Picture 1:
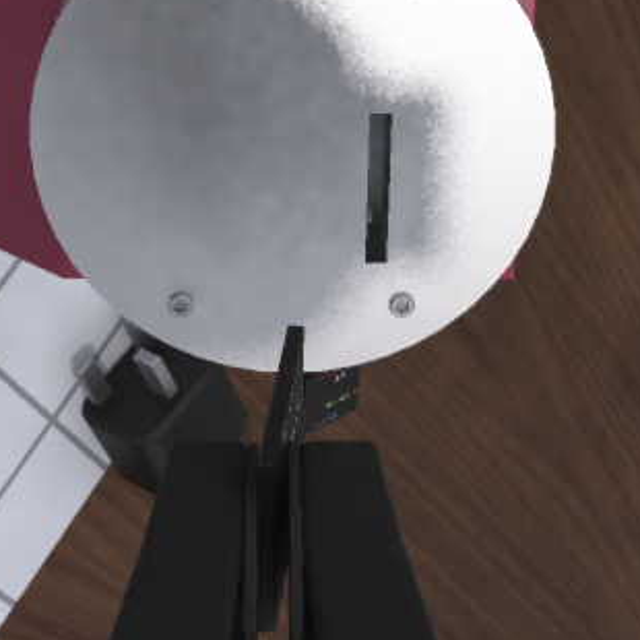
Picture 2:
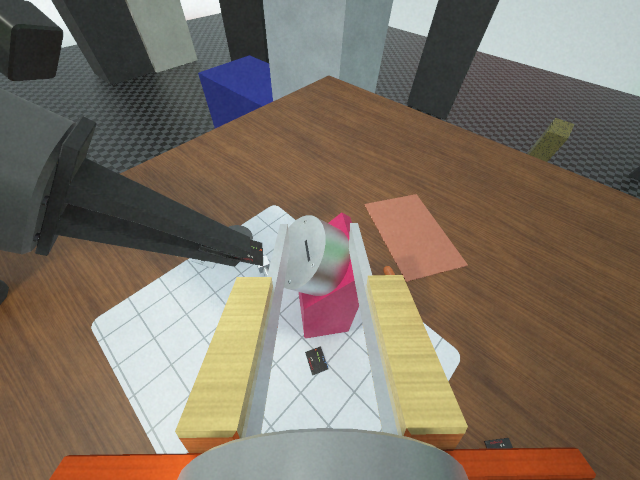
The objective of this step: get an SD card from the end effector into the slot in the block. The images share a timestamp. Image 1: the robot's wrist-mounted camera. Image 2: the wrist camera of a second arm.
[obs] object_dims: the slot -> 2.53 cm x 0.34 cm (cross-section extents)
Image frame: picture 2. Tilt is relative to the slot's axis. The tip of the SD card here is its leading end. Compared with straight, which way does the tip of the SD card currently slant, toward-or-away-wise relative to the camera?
Toward the camera
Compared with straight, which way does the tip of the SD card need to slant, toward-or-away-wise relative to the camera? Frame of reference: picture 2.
Away from the camera
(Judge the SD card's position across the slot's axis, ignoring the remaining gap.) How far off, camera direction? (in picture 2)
2.2 mm too far from the camera.
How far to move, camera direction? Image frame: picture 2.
2.2 mm toward the camera.
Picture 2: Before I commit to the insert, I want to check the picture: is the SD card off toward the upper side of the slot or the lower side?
It's off toward the lower side in the picture.
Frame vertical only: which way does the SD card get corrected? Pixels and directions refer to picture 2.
Toward the top
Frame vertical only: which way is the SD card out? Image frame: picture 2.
Toward the bottom
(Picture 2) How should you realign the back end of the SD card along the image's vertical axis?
Tilt it up
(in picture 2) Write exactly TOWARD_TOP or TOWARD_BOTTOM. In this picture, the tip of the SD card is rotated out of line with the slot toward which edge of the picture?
TOWARD_TOP
